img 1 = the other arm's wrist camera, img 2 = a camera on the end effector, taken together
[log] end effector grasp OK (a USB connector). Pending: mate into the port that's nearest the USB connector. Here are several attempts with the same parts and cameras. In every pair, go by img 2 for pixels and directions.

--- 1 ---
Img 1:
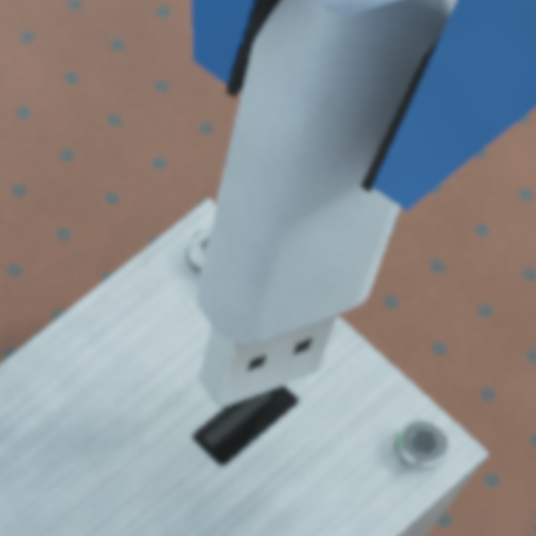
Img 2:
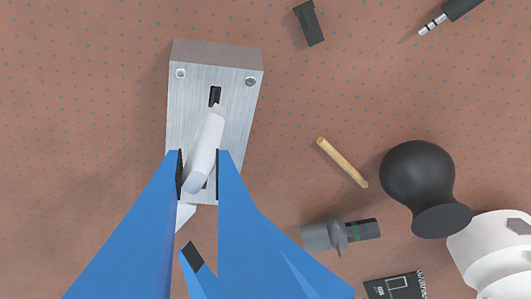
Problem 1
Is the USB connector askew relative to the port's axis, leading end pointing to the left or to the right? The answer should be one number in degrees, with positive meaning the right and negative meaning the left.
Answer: 7.7
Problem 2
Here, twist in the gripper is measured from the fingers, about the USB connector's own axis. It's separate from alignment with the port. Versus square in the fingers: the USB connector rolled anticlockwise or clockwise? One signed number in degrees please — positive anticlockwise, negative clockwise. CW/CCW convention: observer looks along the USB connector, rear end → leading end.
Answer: -26.6
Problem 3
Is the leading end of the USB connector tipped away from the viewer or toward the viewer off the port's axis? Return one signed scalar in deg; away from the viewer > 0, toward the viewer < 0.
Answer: 4.9
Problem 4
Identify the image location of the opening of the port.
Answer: (214, 97)
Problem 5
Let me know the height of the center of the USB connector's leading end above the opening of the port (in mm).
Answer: 10.9 mm

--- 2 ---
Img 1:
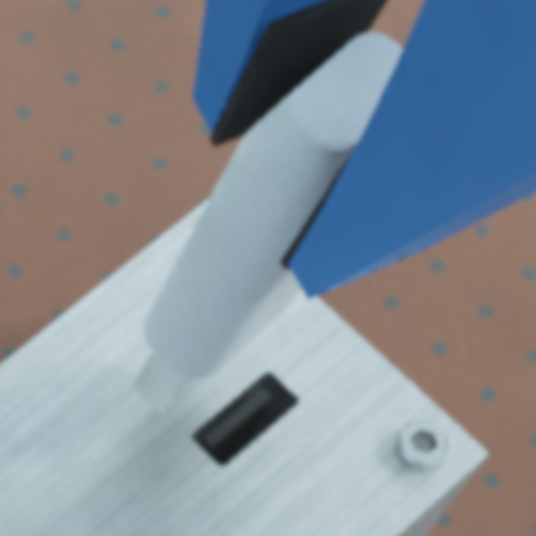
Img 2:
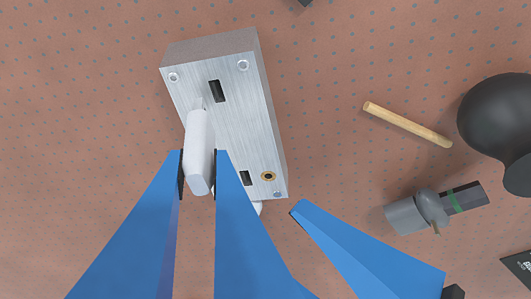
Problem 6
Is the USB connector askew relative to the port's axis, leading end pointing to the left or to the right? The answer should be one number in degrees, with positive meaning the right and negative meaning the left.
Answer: -5.6
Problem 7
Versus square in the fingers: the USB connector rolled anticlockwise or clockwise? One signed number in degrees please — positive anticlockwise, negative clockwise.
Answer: 17.5
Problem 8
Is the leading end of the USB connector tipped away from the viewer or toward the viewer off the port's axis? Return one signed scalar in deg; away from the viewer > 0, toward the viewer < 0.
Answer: 2.9
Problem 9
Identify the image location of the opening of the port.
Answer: (217, 91)
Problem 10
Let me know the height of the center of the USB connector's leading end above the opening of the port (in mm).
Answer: 5.7 mm

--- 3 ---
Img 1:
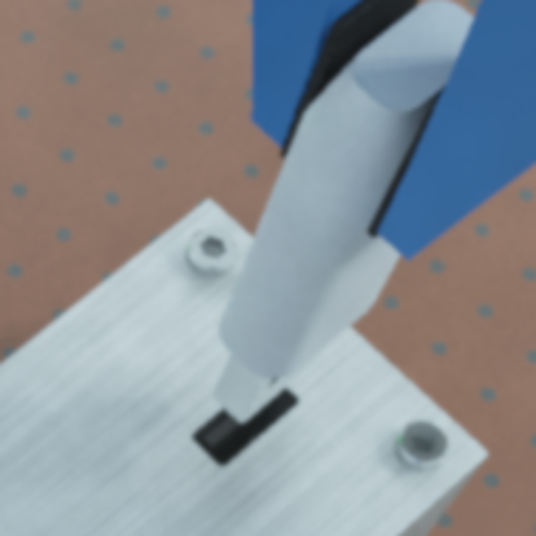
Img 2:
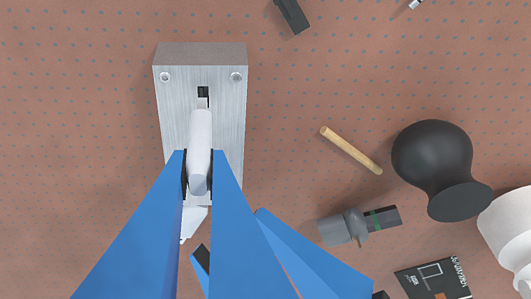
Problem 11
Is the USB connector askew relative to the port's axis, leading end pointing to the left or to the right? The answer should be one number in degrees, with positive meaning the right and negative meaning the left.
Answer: 0.0
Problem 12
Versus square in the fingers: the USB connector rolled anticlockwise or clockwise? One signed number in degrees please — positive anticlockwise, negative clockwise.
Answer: 0.0
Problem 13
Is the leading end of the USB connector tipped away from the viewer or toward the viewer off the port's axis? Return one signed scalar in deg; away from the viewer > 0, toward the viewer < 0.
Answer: 0.0
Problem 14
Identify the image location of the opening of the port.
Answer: (203, 97)
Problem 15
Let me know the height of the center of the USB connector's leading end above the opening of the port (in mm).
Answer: 8.5 mm

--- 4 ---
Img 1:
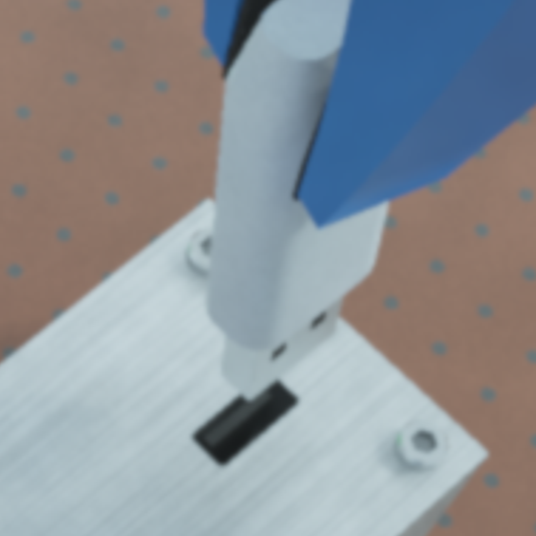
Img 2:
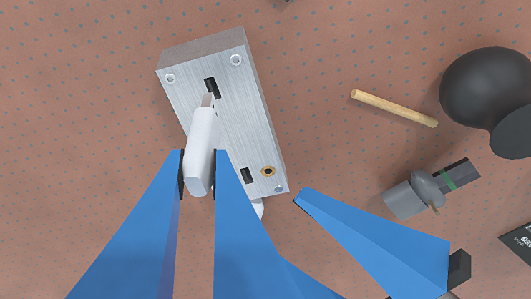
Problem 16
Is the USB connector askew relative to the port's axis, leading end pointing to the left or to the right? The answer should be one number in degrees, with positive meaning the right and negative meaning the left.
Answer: 4.7
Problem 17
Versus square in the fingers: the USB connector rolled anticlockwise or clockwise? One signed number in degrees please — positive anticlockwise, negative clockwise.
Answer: 14.9
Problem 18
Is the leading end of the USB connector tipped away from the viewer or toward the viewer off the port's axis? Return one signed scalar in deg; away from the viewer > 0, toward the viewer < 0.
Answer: -8.3
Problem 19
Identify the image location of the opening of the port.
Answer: (212, 88)
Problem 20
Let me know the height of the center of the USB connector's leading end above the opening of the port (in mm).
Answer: 12.9 mm
